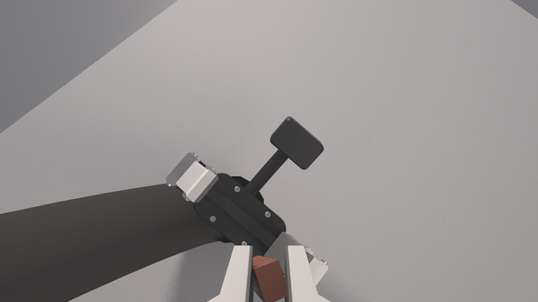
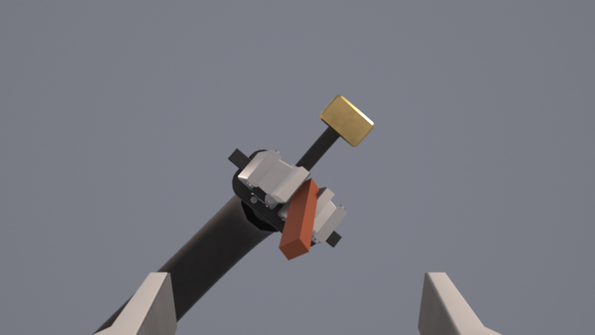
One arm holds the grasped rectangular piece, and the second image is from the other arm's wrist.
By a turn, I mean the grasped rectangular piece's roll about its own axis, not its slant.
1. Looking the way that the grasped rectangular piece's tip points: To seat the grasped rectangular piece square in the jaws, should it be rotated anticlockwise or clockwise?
Clockwise
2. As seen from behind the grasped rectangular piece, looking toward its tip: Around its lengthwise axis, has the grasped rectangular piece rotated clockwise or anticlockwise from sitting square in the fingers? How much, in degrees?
Anticlockwise, 20°
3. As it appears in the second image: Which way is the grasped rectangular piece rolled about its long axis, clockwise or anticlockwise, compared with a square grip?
Clockwise
